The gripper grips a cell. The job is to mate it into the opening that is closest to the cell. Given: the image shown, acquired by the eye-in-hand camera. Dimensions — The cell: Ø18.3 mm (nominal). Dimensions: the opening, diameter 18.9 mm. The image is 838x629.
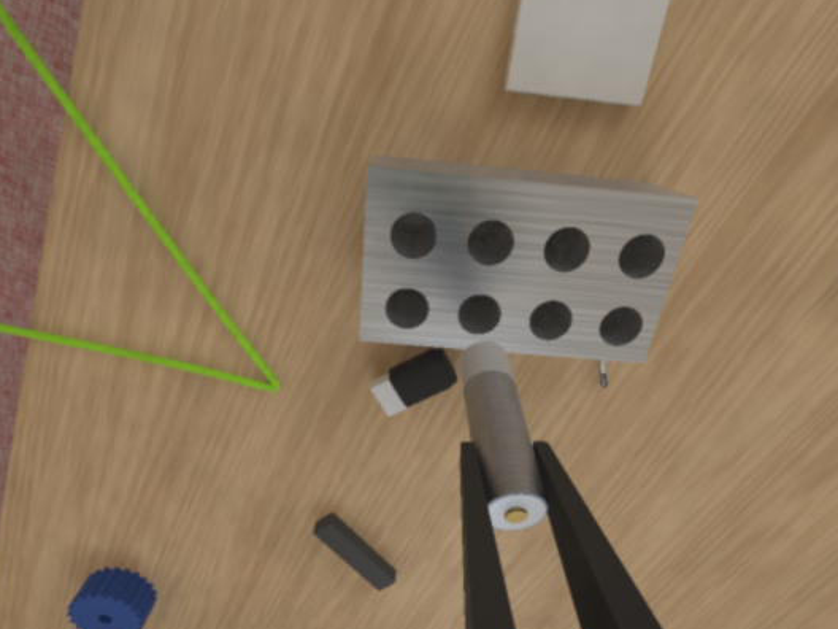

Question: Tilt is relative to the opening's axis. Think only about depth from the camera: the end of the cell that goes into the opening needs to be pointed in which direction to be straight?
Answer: Away from the camera

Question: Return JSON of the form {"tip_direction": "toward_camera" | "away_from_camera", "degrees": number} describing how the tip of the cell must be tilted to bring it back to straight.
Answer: {"tip_direction": "away_from_camera", "degrees": 12.4}

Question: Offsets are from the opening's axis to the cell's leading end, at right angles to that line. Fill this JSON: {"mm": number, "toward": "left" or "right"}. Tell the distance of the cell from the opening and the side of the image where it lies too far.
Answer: {"mm": 4, "toward": "left"}

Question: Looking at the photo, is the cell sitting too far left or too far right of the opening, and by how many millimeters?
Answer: Too far left, 4 mm

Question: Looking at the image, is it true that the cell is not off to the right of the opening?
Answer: Yes

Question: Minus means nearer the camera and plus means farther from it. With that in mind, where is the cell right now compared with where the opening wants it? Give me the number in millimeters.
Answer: +3 mm

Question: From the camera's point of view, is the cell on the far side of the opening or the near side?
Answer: The far side

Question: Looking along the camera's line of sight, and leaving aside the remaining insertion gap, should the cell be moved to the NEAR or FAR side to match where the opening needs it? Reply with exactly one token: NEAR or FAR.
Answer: NEAR
